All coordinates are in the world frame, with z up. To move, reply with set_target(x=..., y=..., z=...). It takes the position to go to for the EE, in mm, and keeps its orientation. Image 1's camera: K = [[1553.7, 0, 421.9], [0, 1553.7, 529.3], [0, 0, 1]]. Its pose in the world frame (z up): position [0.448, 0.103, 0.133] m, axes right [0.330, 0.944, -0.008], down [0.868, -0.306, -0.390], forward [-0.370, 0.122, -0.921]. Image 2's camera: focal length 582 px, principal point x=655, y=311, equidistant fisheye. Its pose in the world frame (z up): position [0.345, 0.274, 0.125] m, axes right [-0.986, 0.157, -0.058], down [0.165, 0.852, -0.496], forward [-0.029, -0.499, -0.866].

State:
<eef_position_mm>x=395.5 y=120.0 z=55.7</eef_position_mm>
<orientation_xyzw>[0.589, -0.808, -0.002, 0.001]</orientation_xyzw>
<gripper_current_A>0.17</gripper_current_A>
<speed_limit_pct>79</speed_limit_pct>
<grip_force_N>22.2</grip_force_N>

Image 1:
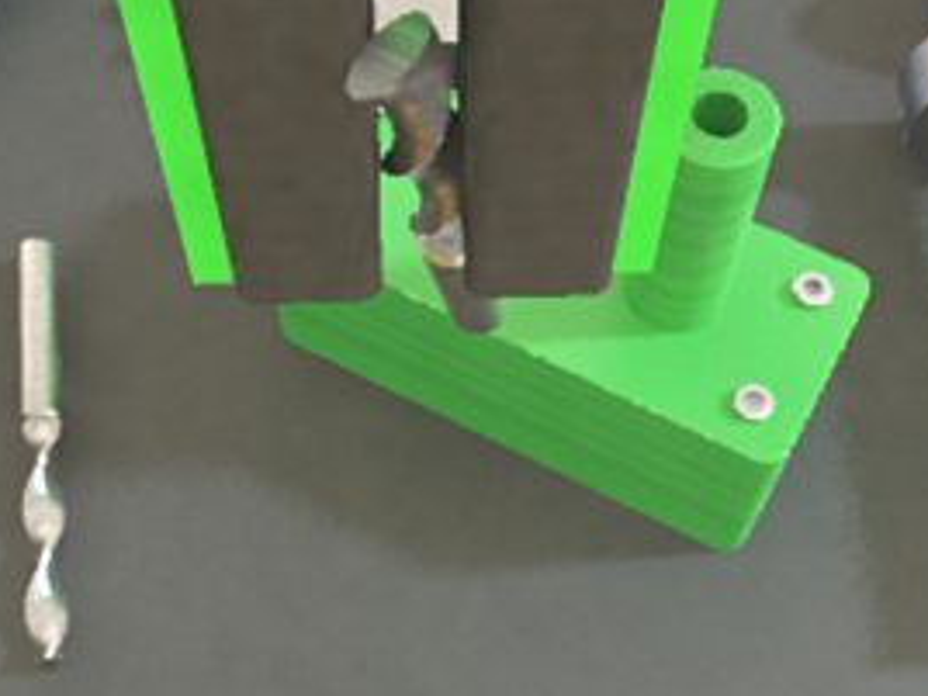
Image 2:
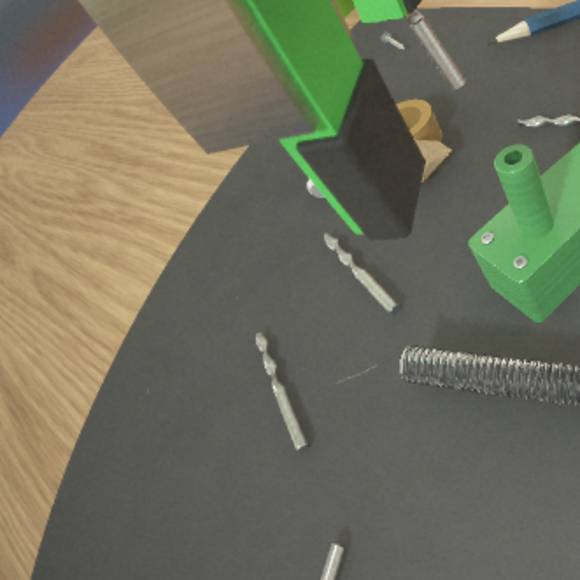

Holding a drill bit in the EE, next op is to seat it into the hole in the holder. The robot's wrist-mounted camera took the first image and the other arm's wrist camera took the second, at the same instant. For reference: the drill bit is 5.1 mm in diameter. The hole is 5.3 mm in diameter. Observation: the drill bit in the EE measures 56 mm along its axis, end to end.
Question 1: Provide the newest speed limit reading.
79%
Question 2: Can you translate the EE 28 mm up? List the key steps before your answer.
Now at x=395.5 y=120.0 z=55.7
Move by x=0.0 y=0.0 z=28.0
x: 395.5 + 0.0 = 395.5
y: 120.0 + 0.0 = 120.0
z: 55.7 + 28.0 = 83.7
=> set_target(x=395.5, y=120.0, z=83.7)
